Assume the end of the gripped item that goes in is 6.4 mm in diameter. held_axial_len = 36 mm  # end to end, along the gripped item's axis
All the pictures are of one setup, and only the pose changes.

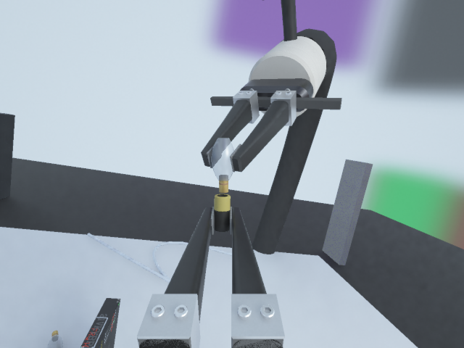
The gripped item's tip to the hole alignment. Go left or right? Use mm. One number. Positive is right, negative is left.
-0.9
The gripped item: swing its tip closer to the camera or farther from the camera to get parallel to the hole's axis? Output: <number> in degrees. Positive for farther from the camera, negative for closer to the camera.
-2

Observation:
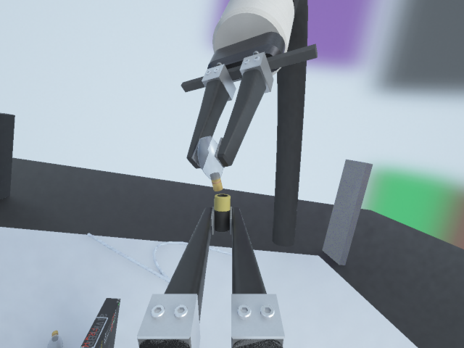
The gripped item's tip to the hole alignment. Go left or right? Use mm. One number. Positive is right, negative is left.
2.8
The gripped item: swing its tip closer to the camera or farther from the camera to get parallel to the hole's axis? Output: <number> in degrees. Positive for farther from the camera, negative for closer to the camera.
-9

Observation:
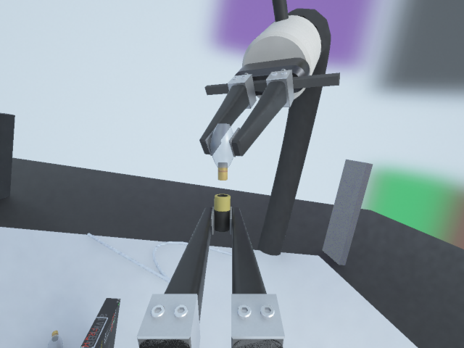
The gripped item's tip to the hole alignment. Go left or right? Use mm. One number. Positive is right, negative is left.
0.0
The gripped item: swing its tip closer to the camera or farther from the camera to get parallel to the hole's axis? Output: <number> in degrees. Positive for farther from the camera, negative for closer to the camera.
0
